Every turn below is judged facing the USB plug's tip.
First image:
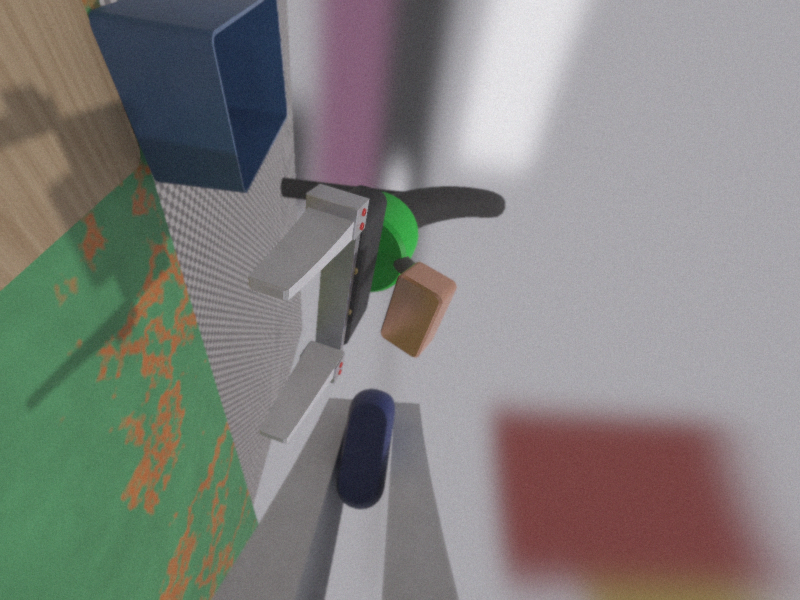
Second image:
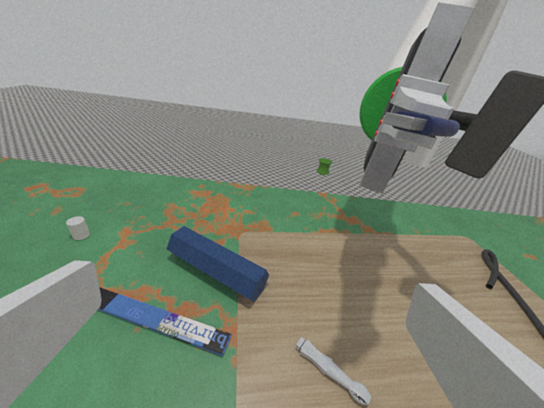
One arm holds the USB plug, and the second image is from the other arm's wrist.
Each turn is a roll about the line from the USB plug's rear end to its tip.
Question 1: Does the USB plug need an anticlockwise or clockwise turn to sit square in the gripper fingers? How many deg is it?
4° clockwise
